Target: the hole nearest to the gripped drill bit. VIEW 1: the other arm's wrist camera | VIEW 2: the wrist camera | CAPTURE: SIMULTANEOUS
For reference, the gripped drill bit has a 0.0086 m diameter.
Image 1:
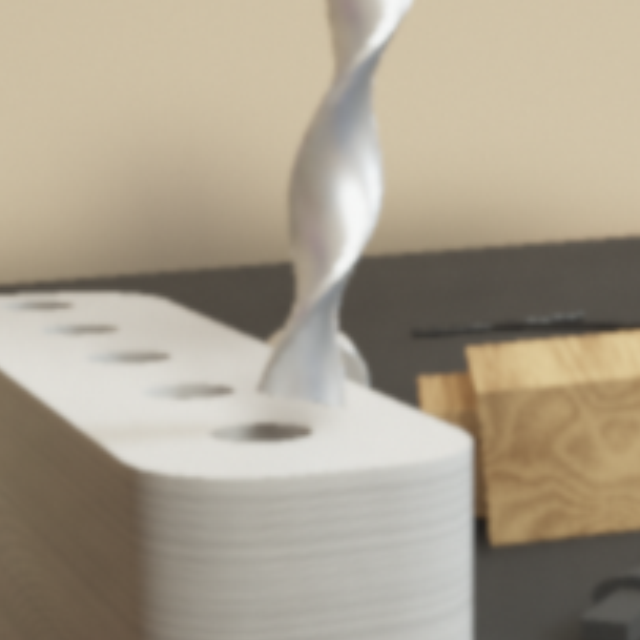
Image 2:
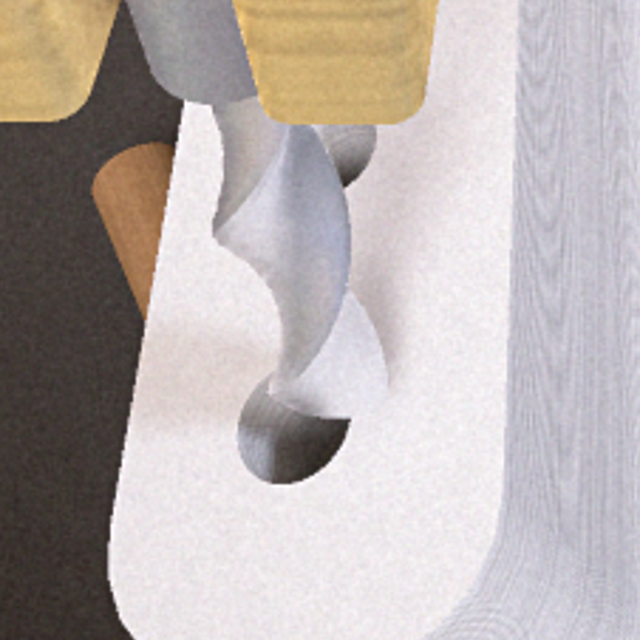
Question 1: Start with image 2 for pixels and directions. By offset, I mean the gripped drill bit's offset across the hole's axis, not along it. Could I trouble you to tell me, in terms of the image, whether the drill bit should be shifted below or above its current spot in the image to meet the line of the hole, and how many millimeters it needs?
Below, 1.1 mm
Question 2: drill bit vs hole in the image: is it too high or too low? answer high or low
high
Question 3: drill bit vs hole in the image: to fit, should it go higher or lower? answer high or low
low
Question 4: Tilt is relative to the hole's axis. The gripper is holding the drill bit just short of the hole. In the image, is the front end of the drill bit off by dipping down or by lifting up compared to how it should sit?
down
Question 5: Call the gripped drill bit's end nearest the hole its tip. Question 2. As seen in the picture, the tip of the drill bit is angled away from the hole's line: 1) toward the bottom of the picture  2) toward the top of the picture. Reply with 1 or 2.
1
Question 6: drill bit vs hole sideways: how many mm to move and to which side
4.1 mm, left
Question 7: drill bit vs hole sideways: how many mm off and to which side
4.1 mm, right
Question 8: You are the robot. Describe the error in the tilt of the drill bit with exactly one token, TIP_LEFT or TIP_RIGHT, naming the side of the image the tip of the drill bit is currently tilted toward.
TIP_LEFT
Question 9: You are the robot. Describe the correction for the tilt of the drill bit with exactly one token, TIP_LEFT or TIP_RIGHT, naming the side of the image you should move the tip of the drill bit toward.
TIP_RIGHT
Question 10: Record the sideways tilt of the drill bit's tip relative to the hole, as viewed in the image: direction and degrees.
Left, 13°
